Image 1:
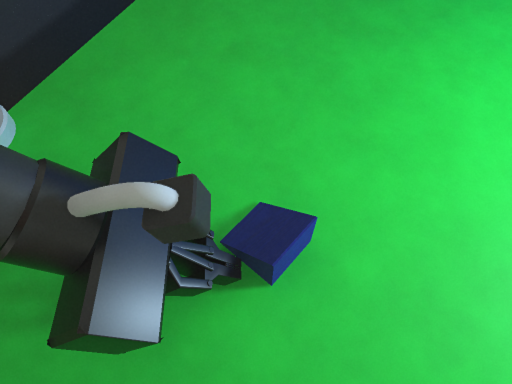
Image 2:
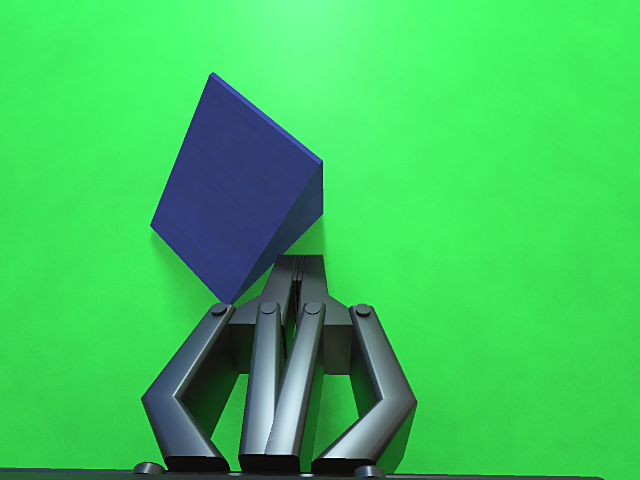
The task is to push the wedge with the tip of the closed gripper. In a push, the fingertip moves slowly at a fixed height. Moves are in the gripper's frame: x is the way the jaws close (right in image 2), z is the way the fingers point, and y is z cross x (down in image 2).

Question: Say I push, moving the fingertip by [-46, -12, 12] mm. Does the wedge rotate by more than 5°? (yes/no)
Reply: yes

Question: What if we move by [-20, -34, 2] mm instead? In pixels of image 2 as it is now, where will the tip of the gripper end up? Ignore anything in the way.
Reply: [247, 200]

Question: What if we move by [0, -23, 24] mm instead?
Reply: [303, 207]
